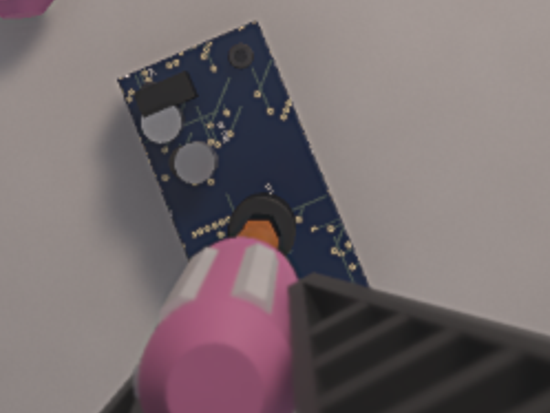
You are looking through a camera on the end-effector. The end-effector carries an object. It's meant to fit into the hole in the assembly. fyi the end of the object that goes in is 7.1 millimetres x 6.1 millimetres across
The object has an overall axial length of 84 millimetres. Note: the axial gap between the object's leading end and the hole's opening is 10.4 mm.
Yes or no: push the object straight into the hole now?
No. Twist the object 5° clockwise, as seen from its tail end. Then slide it straight in.
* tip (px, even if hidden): (258, 238)
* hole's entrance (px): (261, 231)
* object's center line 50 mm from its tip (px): (239, 305)
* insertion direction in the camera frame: [0.08, 0.15, 0.99]
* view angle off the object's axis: 9°
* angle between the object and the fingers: 8°
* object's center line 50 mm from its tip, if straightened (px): (234, 292)
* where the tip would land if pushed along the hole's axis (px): (261, 231)
